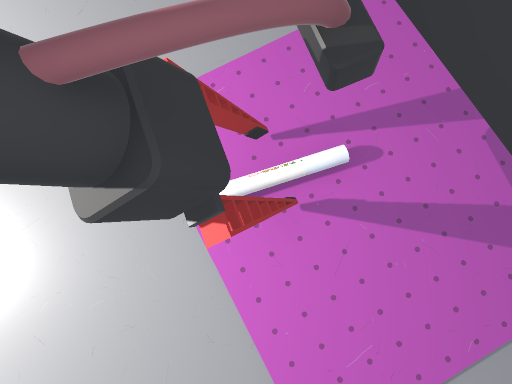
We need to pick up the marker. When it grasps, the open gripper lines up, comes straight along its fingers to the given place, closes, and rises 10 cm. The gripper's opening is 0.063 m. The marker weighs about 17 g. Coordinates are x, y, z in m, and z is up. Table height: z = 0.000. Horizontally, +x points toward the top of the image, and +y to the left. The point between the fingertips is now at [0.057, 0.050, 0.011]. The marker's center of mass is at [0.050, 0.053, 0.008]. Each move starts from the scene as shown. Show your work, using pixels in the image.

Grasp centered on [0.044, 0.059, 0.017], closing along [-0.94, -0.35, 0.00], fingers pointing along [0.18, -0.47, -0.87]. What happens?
Open fingertips: [251, 148] and [278, 215]
Their height above the table: 0.017 m
Way in: clear.
The fingers overlap it by 0.003 m from their tips.
They meet a corner or a slope.
That's too steep for friction to hold.
Answer: It slips out of the fingers as they lift.

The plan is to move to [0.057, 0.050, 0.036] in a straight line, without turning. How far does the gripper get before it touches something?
Path of the gripper's tip: [275, 167] to [276, 158]
Height above the table: 0.011 m to 0.036 m
Nothing is in the way.
Answer: All the way

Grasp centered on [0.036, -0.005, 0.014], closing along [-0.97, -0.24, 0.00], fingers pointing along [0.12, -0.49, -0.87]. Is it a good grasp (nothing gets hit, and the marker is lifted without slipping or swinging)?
Open fingertips: [328, 156] and [350, 226]
Their height above the table: 0.014 m
Way in: a finger hits the marker at [319, 157].
Answer: No.

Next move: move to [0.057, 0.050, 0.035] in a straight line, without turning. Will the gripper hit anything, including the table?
Path of the gripper's tip: [275, 167] to [276, 158]
Height above the table: 0.011 m to 0.035 m
Nothing is in the way.
Answer: No

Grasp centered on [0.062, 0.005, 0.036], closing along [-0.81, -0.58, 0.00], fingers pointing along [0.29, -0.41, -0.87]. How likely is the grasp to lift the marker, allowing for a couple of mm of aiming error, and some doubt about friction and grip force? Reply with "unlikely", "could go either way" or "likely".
Open fingertips: [307, 123] and [356, 183]
Their height above the table: 0.036 m
Way in: clear.
Between the pads: nothing. They close 0.019 m short of it.
Answer: unlikely
